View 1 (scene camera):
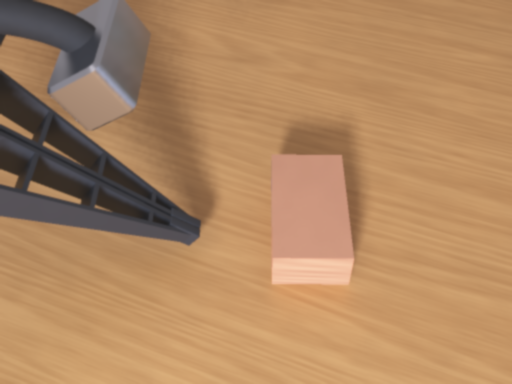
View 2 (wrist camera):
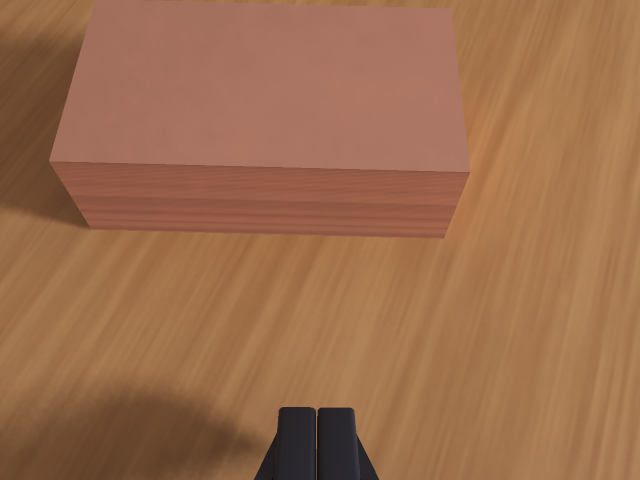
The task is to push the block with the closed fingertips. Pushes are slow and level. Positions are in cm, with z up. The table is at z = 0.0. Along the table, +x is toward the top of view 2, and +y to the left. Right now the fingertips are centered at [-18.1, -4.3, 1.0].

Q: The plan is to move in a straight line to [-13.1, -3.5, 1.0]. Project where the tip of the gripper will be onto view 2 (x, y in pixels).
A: [279, 165]

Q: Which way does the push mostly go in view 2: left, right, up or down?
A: up

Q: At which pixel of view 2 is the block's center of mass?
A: [270, 119]

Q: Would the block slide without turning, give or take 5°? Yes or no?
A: Yes
